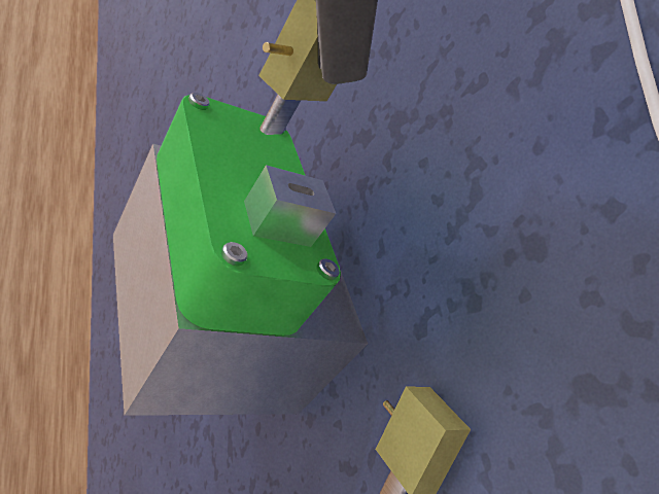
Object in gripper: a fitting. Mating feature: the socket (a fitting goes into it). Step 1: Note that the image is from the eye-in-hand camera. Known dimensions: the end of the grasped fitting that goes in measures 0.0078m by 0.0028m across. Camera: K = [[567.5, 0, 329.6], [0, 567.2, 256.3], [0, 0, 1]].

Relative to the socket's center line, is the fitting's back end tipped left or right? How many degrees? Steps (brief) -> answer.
Leading end at (271, 131)
20 mm back along its center line: (309, 61)
If it were straight, that would be at (310, 64)
The difference has a component of 2.5 px left
At about 4.4 px/mm, that's 2.5 / 4.4 = 0.6 mm
Its back end leans asin(0.6 / 20) = 2° that way, so its leading end points right
Answer: Left, 2°

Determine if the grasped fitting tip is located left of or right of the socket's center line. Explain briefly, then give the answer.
Leading end at (271, 131), socket at (301, 189)
Gap along the axis ≈ 8.6 mm
Pushed straight in, it lands at (256, 156)
Its miss has a component of 55.7 px left
Scale that way ≈ 3.88 px/mm
Offset = 55.7 / 3.88 = 14.4 mm
Answer: Left

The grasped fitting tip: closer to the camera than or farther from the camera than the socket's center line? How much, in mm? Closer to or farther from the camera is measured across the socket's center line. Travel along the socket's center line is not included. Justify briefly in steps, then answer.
Leading end at (271, 131), socket at (301, 189)
Gap along the axis ≈ 8.6 mm
Pushed straight in, it lands at (256, 156)
Its miss has a component of 3.1 px farther from the camera
Scale that way ≈ 1.99 px/mm
Offset = 3.1 / 1.99 = 1.6 mm
Answer: Farther, 1.6 mm

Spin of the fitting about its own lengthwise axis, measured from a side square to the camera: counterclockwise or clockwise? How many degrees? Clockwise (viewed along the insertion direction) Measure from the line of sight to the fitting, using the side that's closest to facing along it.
Clockwise, 33°

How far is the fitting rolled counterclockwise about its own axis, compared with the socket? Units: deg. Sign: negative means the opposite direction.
28

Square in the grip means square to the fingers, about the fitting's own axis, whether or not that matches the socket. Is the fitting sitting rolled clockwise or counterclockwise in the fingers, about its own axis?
Counterclockwise
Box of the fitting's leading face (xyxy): [259, 127, 282, 134]
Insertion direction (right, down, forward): [-0.51, 0.64, 0.57]
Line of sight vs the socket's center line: 59°
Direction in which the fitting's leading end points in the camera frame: [-0.50, 0.69, 0.52]
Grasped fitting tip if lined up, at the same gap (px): (317, 165)
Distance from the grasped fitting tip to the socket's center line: 14.4 mm
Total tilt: 4°
